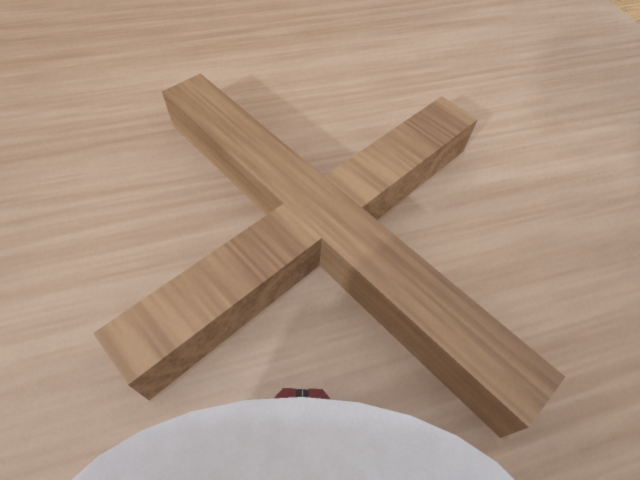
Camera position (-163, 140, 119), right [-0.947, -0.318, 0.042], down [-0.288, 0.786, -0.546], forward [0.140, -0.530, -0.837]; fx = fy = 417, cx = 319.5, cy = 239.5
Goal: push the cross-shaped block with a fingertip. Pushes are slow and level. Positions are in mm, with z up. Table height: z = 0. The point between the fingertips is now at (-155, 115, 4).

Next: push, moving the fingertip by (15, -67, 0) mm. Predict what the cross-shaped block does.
It slides along with almost no turn.

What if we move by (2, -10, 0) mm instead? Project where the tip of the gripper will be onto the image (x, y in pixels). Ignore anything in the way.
(308, 357)
